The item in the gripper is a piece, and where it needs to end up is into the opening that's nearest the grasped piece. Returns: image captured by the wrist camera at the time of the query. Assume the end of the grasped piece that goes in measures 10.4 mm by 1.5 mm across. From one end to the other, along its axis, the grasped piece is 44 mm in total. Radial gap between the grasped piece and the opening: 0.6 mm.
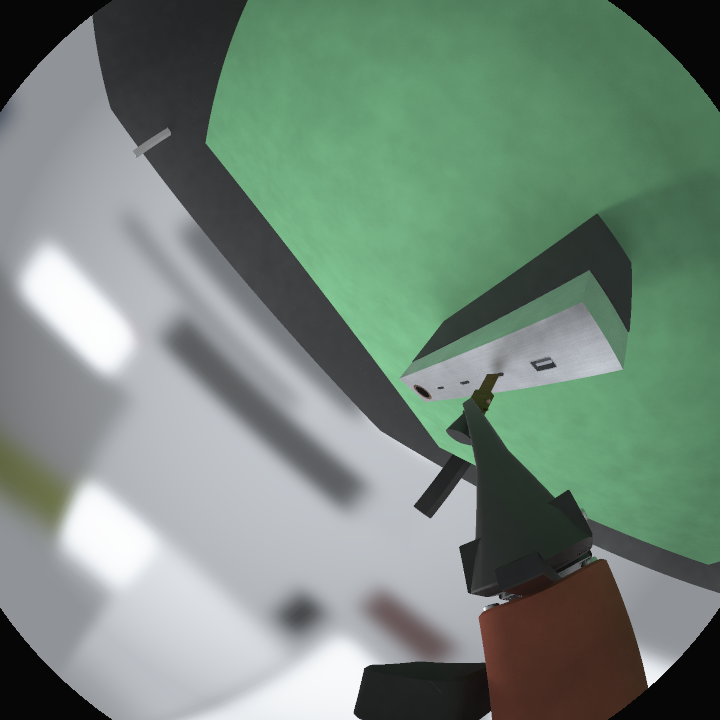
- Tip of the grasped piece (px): [493, 374]
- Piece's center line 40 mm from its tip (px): [463, 430]
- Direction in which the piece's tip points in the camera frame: [0.60, -0.73, 0.33]
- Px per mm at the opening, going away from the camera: 0.8
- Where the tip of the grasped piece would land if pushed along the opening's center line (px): [495, 372]

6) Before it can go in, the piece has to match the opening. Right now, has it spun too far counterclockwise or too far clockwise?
clockwise

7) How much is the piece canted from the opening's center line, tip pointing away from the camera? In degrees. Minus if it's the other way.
1.9
